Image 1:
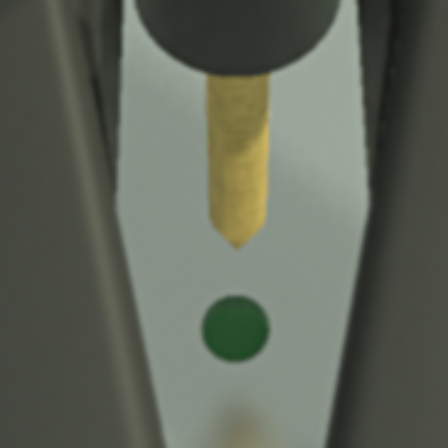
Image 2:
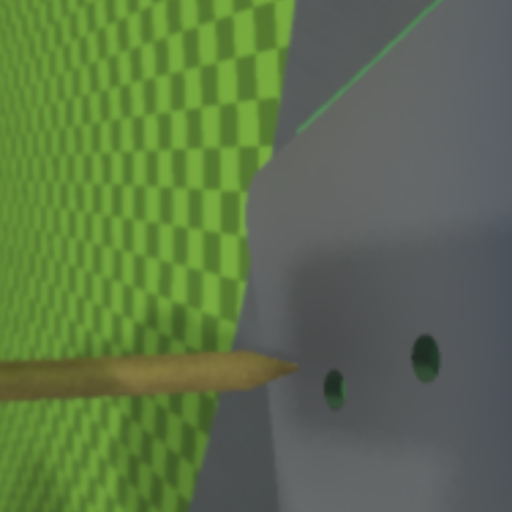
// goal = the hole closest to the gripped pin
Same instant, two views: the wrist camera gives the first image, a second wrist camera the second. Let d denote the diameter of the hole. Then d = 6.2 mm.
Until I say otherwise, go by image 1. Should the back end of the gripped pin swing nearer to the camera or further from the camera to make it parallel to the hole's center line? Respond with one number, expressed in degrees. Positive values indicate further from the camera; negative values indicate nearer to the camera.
0

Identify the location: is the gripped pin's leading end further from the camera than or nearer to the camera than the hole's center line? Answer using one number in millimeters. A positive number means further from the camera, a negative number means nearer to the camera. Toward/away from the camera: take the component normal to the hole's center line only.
0

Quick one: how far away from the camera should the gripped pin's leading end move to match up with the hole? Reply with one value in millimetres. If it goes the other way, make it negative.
0

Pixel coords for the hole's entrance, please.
(235, 328)

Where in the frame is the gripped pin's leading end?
(237, 245)

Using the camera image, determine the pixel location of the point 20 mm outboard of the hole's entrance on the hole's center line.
(234, 239)

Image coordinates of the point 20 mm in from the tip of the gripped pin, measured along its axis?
(237, 136)

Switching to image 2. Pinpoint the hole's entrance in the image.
(425, 358)

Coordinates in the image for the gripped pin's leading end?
(296, 367)

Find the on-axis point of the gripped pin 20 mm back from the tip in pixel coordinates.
(140, 375)

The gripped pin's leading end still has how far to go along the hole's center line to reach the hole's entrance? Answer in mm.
20 mm

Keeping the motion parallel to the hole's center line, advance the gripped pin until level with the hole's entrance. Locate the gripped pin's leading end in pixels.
(427, 360)

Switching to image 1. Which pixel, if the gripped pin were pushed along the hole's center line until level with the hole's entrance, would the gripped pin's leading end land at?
(238, 334)
